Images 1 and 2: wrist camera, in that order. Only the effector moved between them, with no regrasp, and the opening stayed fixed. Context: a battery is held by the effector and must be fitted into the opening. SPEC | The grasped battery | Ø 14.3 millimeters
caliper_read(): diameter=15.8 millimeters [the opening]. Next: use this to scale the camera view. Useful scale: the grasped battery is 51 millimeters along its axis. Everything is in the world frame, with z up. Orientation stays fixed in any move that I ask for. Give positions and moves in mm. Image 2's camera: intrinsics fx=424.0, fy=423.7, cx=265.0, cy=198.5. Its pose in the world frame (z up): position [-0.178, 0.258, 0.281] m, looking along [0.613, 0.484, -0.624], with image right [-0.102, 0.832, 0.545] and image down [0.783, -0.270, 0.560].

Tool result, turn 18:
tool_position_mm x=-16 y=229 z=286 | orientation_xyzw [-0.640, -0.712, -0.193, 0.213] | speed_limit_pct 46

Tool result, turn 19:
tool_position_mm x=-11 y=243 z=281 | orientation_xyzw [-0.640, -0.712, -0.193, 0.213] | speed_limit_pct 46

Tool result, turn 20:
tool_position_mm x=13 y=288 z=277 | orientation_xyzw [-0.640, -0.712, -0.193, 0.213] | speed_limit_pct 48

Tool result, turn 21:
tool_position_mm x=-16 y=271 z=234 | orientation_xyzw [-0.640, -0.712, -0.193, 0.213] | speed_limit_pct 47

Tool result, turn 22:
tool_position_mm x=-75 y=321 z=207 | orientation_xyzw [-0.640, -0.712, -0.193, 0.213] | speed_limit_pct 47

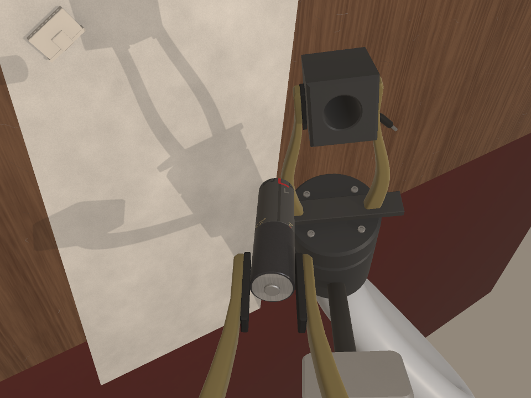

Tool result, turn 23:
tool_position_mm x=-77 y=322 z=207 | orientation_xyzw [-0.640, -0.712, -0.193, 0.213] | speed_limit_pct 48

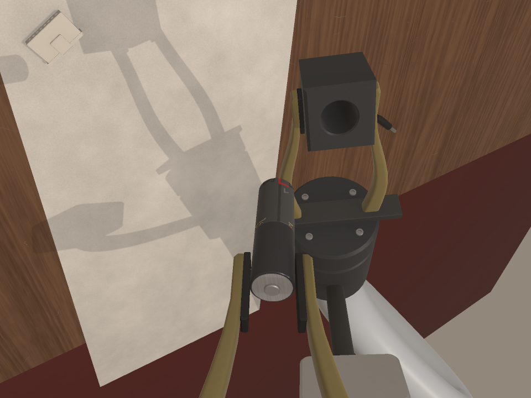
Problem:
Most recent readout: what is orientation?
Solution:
[-0.640, -0.712, -0.193, 0.213]
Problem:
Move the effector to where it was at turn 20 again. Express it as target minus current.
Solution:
x=90 y=-34 z=70
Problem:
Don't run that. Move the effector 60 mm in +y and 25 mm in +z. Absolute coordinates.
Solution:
x=-77 y=382 z=232
